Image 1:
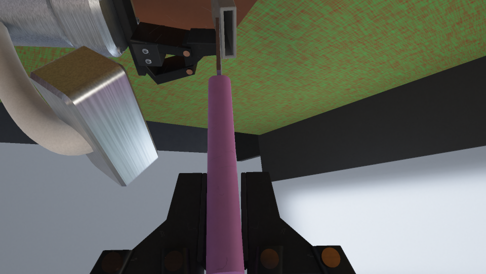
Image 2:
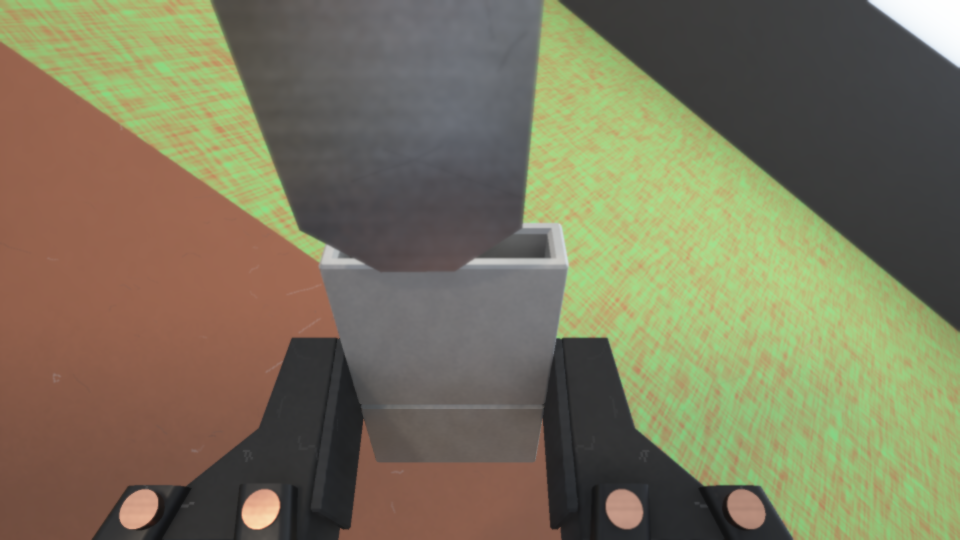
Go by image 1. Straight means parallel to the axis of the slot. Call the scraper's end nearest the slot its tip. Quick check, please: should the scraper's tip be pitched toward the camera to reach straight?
Yes
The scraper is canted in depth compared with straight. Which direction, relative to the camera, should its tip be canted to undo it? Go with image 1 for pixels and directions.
Toward the camera
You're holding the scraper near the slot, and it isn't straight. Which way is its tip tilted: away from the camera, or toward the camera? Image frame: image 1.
away
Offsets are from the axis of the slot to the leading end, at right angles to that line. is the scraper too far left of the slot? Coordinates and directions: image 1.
yes
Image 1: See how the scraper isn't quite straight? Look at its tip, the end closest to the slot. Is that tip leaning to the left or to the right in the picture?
Right
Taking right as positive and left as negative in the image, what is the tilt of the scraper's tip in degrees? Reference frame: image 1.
6.4°
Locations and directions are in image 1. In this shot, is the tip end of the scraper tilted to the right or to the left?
It's tilted to the right.
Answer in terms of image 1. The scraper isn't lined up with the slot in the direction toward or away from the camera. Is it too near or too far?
Too near
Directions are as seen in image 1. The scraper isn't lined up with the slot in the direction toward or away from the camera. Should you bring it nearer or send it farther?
Farther
